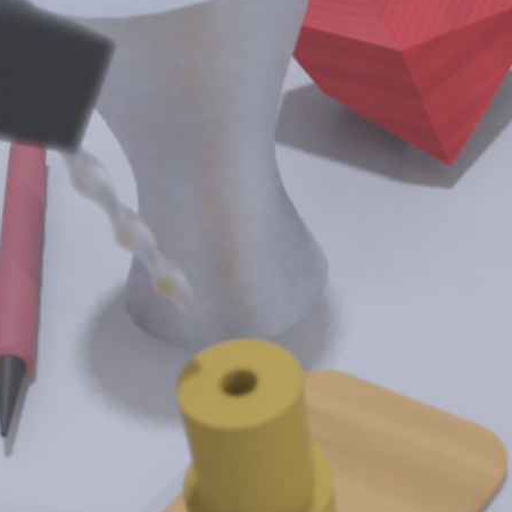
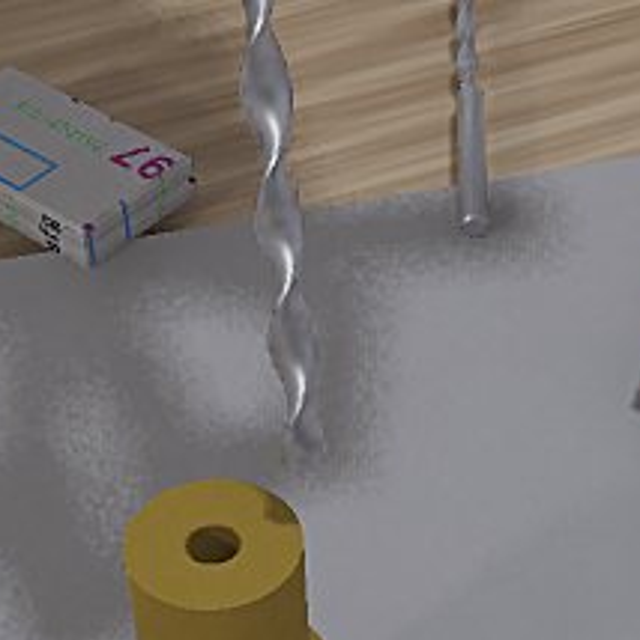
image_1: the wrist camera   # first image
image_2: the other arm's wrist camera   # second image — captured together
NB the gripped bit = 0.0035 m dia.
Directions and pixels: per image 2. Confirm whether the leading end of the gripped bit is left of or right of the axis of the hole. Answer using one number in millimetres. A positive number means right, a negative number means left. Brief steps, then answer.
Leading end at (304, 460), hole at (213, 542)
Gap along the axis ≈ 7.2 mm
Pushed straight in, it lands at (308, 529)
Its miss has a component of 95.8 px right
Scale that way ≈ 13.2 px/mm
Offset = 95.8 / 13.2 = 7.3 mm
Answer: +7.3
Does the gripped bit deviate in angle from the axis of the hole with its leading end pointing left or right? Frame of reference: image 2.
Right
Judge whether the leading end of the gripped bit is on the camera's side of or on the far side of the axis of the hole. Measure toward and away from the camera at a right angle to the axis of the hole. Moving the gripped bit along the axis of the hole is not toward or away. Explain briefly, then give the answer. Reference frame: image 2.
Image 2: leading end at (304, 460), hole at (213, 542)
Image 1: leading end at (185, 303), hole at (238, 381)
Let g be the gap along the axis, d the offset away from image 2's camera, and s the offset to the right in image 2
s ≈ 7.3 mm
In image 2 it looks 5.2 mm out along the axis: 0.69 g + 0.72 d - 0.03 s = 5.2
In image 1 it looks 9.4 mm out along the axis: 0.72 g - 0.34 d + 0.61 s = 9.4
Solving: g = 7.2 mm, d = 0.6 mm
Answer: Far side
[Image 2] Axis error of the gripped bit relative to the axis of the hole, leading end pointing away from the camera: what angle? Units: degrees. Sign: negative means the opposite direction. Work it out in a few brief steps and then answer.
If it were straight, the gripped bit would be seen about 46° from end-on
It's seen about 66° from end-on
Its upper end leans 66 - 46 = 20° away from the camera, so its leading end points towards the camera
Answer: -20
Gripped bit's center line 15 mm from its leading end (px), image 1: (122, 221)
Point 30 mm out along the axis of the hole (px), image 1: (195, 145)
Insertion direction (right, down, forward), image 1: [0.24, 0.70, 0.67]
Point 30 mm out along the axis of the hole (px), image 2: (175, 216)
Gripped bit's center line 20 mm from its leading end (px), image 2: (276, 191)
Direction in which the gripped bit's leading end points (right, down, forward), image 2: [0.07, 0.85, 0.52]
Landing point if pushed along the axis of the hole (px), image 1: (195, 351)
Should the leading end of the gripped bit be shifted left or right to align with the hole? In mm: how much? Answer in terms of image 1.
4.0 mm right
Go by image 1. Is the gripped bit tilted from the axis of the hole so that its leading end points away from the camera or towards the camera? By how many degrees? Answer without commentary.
11° away
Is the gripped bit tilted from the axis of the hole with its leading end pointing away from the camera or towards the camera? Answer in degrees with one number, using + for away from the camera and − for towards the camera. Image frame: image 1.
+11
